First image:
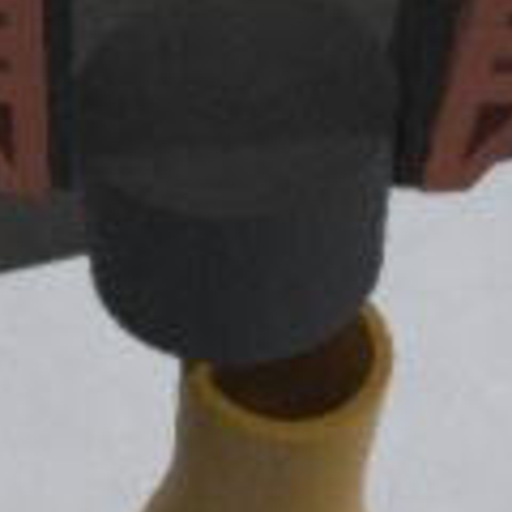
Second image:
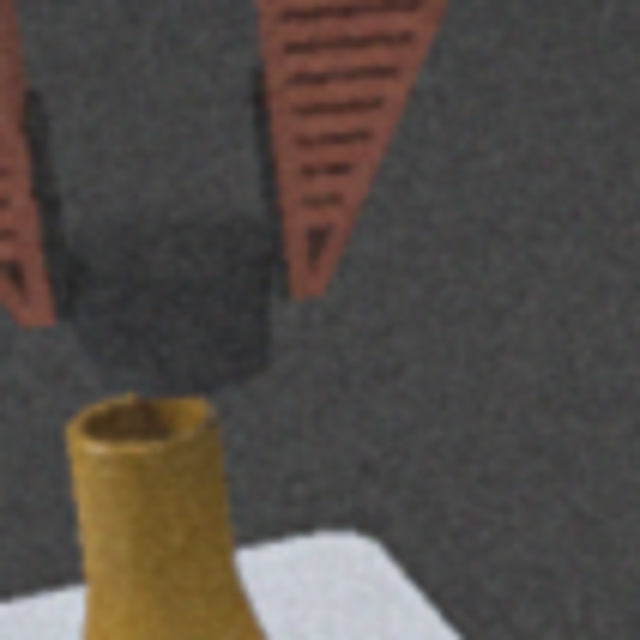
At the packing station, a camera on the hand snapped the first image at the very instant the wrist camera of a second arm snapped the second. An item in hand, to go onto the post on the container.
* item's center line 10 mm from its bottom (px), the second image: [171, 275]
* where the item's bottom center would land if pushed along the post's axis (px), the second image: [183, 424]
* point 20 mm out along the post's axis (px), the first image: [316, 162]
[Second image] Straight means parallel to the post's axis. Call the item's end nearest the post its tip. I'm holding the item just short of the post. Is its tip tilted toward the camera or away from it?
Away from the camera.
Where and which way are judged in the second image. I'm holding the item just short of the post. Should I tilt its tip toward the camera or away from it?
Toward the camera.
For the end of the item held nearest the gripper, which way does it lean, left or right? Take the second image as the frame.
right
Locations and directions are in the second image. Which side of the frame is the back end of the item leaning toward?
Right
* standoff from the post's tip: 8.1 mm
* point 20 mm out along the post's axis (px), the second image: [120, 253]
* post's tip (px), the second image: [142, 420]
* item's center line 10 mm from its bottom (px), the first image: [233, 148]
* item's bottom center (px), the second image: [175, 357]
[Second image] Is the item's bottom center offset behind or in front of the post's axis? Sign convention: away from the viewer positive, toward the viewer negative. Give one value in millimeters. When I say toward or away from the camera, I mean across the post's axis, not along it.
-2.5
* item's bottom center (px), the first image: [235, 254]
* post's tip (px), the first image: [287, 348]
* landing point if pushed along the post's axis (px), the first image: [228, 324]
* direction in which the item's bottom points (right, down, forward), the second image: [-0.06, 0.89, 0.45]
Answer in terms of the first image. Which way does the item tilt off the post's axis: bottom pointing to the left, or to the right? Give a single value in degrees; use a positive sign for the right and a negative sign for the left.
5
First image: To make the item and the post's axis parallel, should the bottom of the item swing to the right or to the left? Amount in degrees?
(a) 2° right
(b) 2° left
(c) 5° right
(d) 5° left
d
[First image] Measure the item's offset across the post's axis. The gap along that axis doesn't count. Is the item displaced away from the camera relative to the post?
Yes
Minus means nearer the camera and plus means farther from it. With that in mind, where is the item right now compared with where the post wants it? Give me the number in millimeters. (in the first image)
+1.7 mm
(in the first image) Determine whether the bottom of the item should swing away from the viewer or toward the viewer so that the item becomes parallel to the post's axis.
away
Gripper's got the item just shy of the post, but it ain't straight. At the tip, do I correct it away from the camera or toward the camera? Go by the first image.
Away
